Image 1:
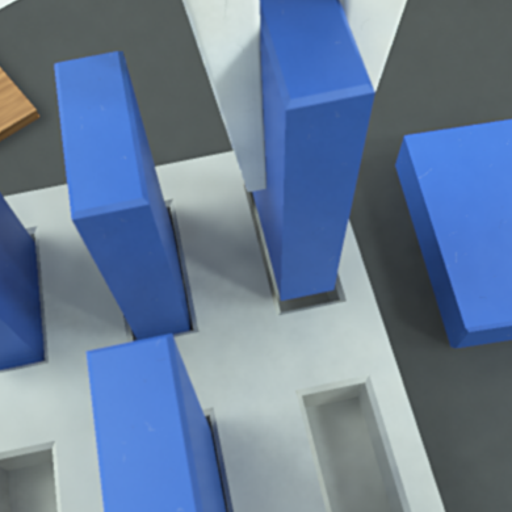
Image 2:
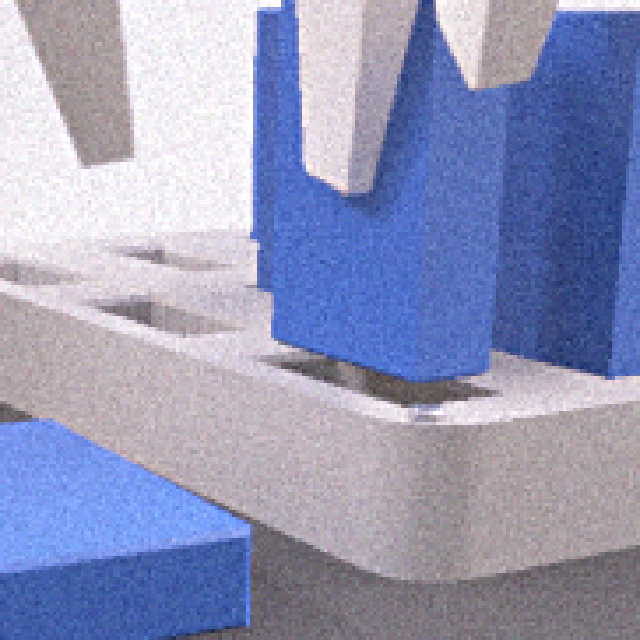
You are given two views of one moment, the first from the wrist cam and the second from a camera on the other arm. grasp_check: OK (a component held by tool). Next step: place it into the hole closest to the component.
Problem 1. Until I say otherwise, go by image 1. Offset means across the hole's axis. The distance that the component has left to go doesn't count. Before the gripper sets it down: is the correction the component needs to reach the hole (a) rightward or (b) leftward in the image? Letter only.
a
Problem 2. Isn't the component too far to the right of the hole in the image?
No
